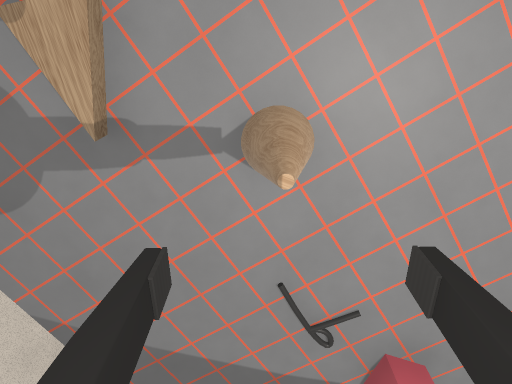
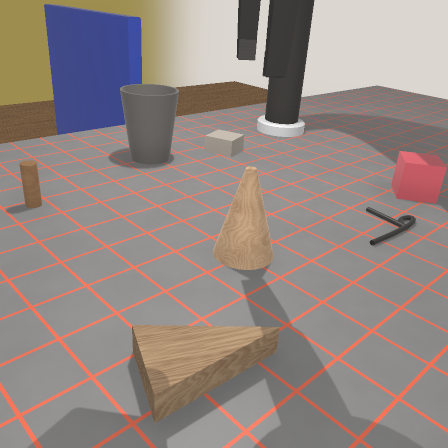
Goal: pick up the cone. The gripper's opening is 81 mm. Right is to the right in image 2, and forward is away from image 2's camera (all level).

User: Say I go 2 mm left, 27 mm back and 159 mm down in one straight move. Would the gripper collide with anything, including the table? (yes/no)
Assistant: yes
